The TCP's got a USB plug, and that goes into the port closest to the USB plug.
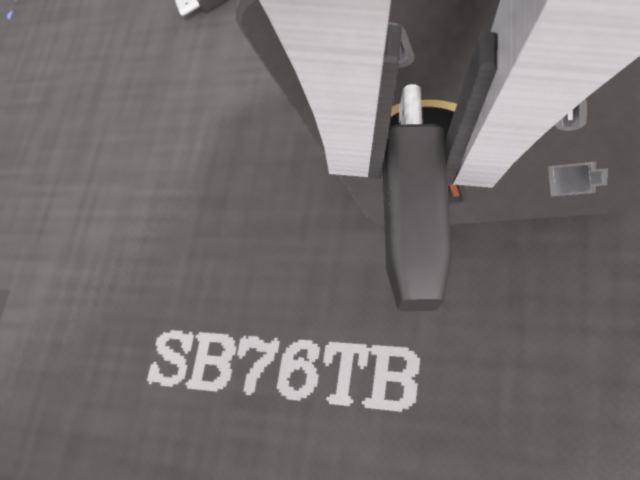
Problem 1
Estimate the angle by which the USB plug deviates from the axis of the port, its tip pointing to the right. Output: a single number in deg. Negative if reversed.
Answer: -4
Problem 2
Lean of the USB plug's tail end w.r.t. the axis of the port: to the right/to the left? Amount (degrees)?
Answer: Right, 4°
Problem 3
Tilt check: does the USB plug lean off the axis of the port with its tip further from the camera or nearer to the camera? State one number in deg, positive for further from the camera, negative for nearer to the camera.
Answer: -5
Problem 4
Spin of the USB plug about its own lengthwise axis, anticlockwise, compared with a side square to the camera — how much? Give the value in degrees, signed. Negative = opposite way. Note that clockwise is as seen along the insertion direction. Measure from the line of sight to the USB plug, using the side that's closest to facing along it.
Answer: -8
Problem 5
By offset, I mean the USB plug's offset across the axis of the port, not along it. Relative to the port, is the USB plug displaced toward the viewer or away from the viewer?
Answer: Toward the viewer
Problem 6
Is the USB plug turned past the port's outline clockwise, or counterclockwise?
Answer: clockwise
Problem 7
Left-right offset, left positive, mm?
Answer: -2.7 mm
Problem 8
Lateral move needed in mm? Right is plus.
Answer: -2.7 mm
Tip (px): [409, 97]
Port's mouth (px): [393, 45]
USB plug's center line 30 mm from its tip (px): [419, 296]
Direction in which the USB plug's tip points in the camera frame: [-0.01, -0.95, 0.30]
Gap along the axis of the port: 1.05 cm
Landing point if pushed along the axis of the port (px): [411, 39]
